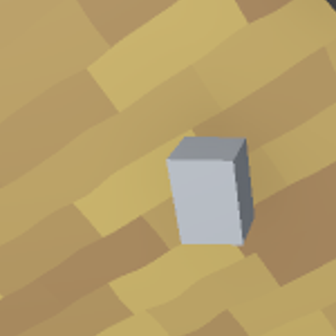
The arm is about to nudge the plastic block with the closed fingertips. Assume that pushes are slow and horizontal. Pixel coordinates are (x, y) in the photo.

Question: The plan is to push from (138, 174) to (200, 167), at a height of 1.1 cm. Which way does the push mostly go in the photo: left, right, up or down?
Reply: right

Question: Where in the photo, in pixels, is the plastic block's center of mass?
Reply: (213, 190)

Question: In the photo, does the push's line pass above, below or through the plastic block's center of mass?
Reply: Above it

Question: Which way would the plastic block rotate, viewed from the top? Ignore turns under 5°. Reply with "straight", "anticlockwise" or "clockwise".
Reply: clockwise
